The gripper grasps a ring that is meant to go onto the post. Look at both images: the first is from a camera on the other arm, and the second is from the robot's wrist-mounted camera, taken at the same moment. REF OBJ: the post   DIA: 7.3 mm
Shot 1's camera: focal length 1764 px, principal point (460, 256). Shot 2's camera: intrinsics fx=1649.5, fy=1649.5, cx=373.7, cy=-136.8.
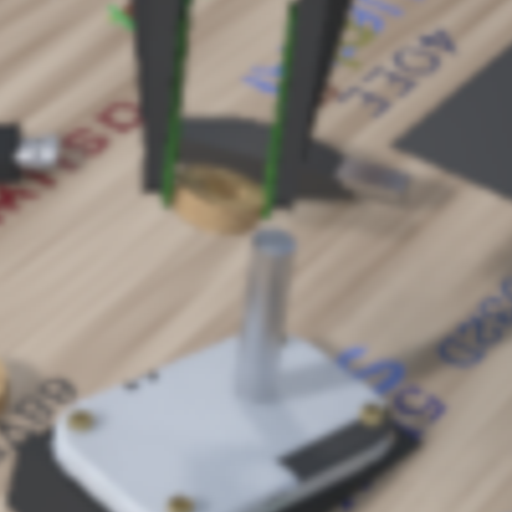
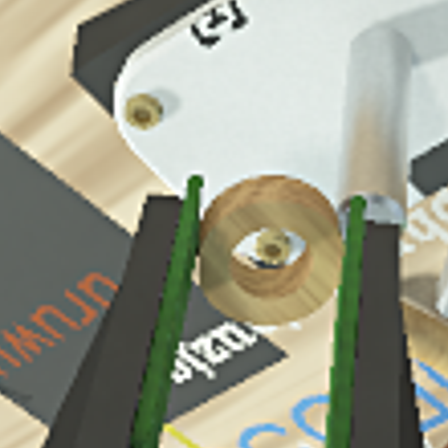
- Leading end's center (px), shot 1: (214, 214)
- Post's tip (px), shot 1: (274, 237)
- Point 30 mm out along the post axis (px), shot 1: (296, 67)
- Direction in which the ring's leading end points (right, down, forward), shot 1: [-0.30, 0.87, 0.40]
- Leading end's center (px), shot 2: (268, 235)
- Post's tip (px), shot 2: (369, 227)
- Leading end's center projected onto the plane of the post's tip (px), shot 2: (271, 215)
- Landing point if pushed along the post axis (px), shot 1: (212, 230)

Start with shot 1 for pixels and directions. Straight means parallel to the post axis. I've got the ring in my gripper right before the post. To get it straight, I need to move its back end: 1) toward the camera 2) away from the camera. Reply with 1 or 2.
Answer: 1

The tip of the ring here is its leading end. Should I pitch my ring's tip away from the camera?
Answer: Yes.

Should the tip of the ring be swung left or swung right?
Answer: It should be swung right.

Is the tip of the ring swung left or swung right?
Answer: It's swung left.

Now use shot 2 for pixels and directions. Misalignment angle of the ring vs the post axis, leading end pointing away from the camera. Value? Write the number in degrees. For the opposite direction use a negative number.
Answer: +7

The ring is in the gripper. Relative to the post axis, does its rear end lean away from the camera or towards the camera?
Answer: Towards

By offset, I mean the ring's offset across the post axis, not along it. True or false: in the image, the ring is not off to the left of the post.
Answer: False

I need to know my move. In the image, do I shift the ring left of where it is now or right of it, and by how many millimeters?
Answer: Right of it, 9.6 mm
